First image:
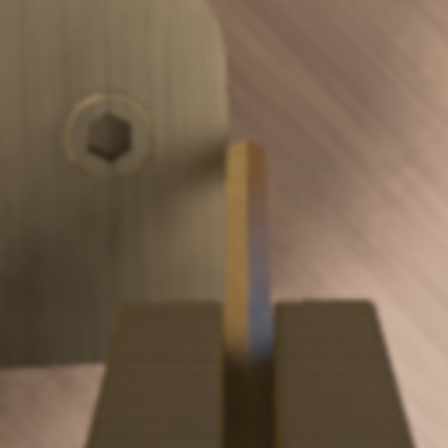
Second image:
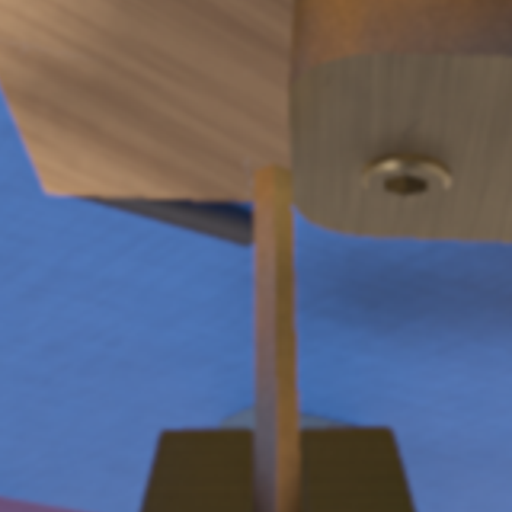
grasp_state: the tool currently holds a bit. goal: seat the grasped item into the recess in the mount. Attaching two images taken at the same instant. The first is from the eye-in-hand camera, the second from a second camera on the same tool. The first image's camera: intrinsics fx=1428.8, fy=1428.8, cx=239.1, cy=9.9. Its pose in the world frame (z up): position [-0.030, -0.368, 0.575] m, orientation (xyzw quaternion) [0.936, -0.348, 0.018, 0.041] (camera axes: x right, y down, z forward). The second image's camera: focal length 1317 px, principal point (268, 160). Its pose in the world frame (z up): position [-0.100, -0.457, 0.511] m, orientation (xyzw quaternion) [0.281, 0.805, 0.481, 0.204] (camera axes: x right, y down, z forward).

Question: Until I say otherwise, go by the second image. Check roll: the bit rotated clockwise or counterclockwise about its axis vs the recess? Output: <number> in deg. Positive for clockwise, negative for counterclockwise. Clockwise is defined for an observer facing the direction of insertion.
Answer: 1
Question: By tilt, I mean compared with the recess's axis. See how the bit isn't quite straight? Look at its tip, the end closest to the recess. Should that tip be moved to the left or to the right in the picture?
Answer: Right
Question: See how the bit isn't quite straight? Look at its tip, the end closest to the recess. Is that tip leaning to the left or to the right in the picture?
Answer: Left
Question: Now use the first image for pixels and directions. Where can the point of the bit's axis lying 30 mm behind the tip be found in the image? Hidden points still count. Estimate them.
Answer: (249, 405)
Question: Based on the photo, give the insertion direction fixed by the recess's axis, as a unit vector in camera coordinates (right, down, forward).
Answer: [-0.06, -0.06, 1.00]
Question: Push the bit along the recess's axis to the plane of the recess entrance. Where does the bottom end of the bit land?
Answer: (245, 155)
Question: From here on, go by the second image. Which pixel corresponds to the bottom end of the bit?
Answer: (273, 177)
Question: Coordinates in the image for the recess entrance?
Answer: (406, 185)
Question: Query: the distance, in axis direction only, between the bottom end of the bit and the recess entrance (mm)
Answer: 0.7 mm
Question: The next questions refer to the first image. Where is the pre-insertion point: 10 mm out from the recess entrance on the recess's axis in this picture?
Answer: (105, 158)
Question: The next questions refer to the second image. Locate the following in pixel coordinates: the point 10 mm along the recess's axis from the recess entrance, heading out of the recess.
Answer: (404, 300)
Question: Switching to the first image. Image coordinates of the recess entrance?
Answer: (109, 137)
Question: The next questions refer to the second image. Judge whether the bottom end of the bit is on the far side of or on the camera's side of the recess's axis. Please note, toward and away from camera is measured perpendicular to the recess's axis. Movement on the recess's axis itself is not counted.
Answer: camera's side
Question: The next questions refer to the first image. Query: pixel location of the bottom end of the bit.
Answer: (246, 156)
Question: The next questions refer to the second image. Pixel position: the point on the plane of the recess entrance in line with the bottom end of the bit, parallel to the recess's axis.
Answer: (274, 169)
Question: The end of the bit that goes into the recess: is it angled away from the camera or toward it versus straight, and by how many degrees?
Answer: Away from the camera, 20°
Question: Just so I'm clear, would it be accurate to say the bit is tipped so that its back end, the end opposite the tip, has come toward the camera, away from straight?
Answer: Yes
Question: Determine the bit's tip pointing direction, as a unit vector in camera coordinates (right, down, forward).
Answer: [-0.01, -0.68, 0.73]
